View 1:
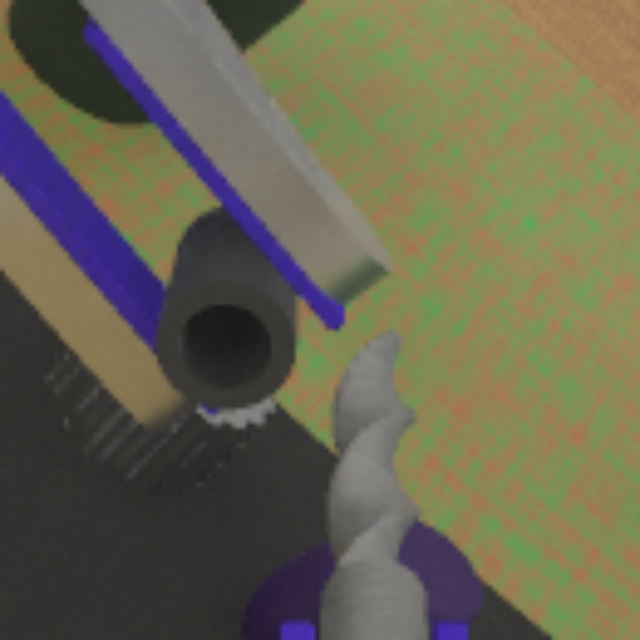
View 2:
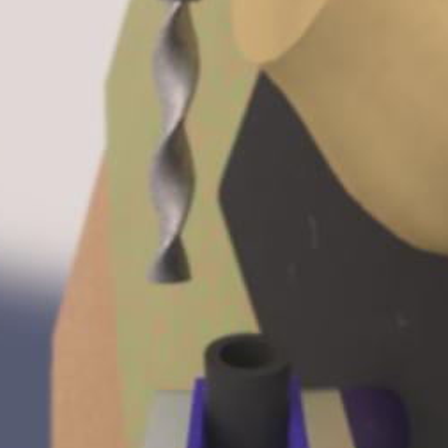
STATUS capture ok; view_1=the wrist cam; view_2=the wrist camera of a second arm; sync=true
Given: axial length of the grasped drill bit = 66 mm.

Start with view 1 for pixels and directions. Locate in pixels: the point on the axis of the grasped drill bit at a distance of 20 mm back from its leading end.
(374, 477)
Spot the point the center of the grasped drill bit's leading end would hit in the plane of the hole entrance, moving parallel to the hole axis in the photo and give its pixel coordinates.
(372, 325)
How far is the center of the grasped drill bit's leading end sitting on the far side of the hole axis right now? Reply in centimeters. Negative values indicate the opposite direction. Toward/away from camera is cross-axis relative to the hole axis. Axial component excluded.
-0.22
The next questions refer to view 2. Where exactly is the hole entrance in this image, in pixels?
(247, 354)
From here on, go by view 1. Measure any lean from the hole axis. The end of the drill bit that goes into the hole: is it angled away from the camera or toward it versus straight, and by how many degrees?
Toward the camera, 2°
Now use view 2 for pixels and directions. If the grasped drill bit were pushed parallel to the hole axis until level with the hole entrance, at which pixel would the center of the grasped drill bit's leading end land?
(171, 331)
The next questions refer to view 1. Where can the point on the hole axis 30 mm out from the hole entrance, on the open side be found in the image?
(203, 502)
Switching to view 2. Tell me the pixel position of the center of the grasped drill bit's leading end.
(169, 279)
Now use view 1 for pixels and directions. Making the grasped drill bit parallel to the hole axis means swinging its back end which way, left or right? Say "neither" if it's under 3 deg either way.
neither
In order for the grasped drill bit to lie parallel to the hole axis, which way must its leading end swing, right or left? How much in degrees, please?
1 deg left
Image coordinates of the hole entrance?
(225, 346)
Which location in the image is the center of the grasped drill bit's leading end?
(374, 360)
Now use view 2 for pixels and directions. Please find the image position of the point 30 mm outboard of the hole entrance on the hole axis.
(249, 127)
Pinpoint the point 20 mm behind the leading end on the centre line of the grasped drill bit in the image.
(173, 131)
